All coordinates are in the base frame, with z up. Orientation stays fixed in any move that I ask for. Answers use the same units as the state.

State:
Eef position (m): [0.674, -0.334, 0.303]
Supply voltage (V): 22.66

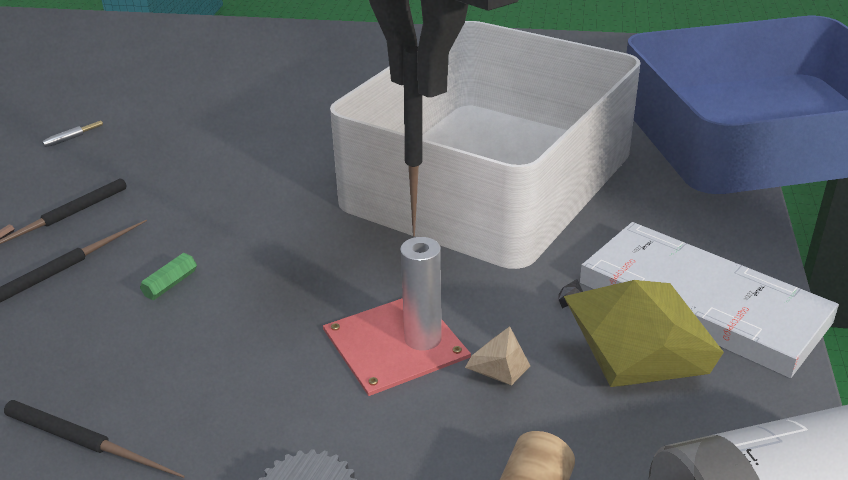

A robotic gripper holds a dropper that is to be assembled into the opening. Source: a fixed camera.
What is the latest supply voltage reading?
22.66 V
